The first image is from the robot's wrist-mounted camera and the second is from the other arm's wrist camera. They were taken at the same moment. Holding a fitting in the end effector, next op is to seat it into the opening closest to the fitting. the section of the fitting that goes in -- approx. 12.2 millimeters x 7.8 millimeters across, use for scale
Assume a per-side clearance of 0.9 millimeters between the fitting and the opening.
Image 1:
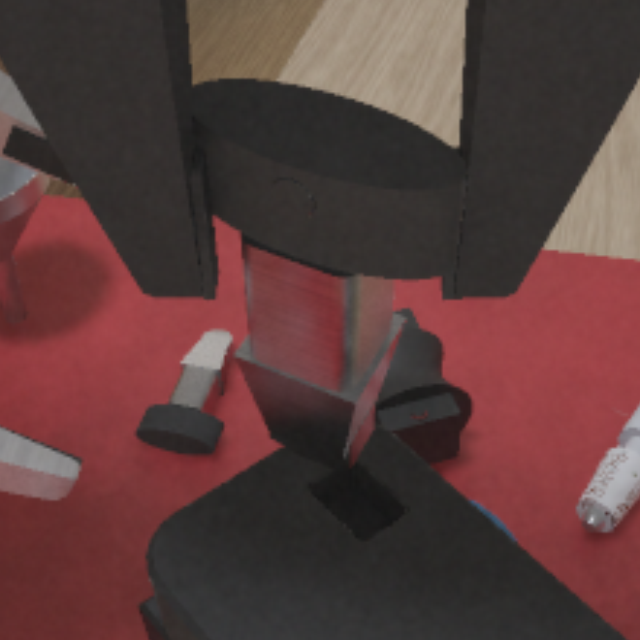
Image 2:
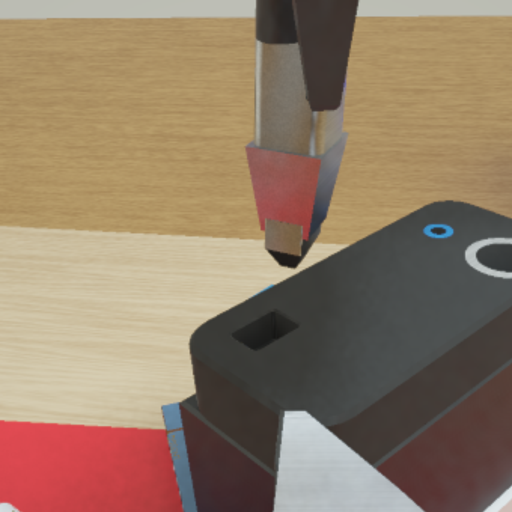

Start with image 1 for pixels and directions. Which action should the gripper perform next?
Tilt the fitting's top 5° away from the viewer, pivoting on its leading end. Turn it 25° clockwise, as seen from its top. Move the fitting 5.2 mm to the right and 6.5 mm away from the viewer. Then guide it straight in.
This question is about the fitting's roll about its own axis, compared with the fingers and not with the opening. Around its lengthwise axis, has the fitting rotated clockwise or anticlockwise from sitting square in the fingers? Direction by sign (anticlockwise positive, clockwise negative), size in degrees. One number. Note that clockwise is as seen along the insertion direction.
-25
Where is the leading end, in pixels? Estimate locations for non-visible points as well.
[321, 453]
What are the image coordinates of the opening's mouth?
[358, 498]
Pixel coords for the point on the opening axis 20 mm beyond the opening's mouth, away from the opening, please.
[356, 417]
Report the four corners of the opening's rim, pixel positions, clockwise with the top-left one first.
[307, 486], [353, 456], [409, 509], [362, 541]
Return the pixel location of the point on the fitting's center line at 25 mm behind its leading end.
[321, 341]
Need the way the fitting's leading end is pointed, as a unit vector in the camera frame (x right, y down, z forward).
[-0.02, 0.69, 0.72]
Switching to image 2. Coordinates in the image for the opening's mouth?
[264, 328]
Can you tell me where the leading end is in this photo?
[292, 262]
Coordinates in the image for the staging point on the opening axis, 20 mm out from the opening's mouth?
[259, 252]
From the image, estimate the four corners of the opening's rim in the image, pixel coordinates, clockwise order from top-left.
[228, 333], [273, 308], [300, 324], [255, 350]
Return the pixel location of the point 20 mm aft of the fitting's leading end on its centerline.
[296, 169]
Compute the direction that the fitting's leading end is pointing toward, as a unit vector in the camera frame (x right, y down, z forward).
[-0.03, 0.81, 0.58]
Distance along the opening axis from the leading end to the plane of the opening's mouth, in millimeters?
19.9 mm
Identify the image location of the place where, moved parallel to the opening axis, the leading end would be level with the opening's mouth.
[295, 339]
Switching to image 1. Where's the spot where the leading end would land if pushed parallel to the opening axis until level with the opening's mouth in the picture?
[326, 532]
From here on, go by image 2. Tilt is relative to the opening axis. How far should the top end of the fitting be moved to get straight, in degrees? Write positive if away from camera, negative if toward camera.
-2°
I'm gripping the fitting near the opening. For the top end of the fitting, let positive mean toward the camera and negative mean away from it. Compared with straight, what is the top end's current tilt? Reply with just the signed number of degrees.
-2
